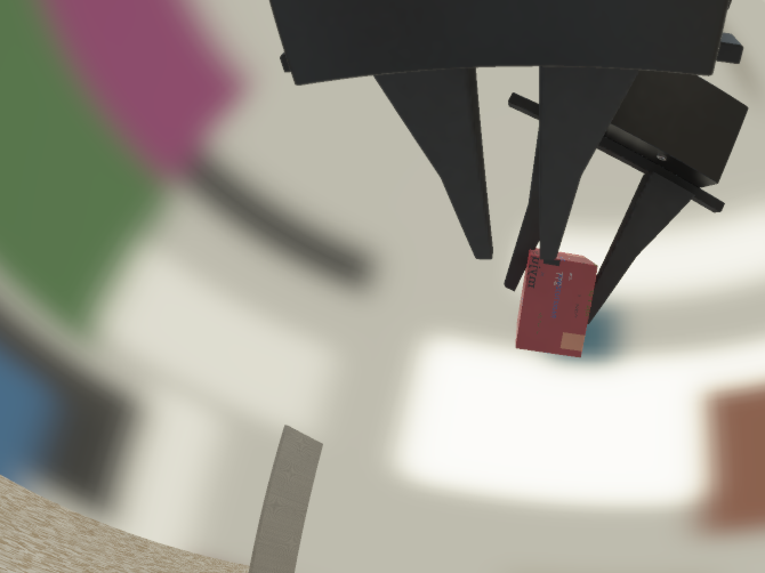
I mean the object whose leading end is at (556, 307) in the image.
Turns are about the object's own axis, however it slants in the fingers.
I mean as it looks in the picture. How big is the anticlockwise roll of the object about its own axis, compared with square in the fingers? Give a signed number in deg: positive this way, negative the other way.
17
